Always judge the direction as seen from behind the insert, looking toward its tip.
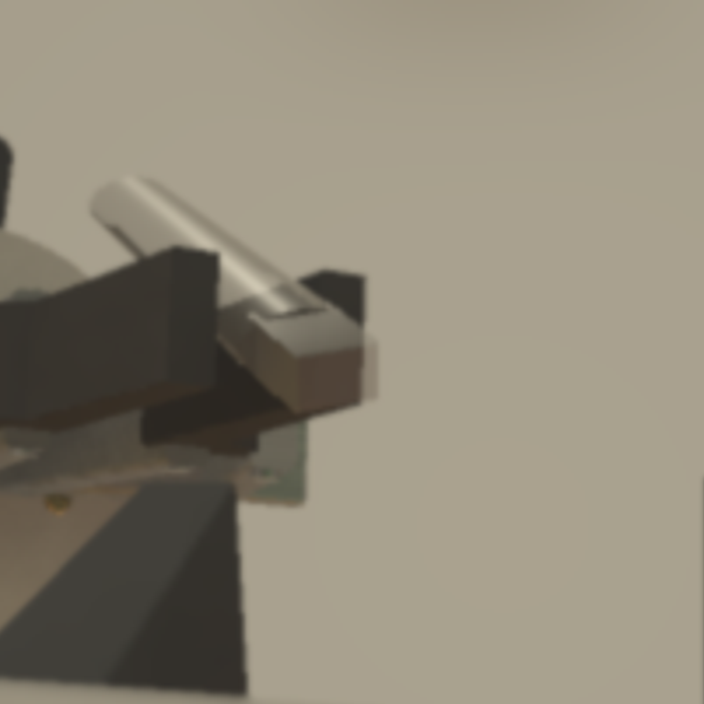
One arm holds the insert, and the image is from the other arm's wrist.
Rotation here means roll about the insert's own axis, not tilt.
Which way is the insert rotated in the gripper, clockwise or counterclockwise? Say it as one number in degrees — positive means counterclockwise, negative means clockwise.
-16.5
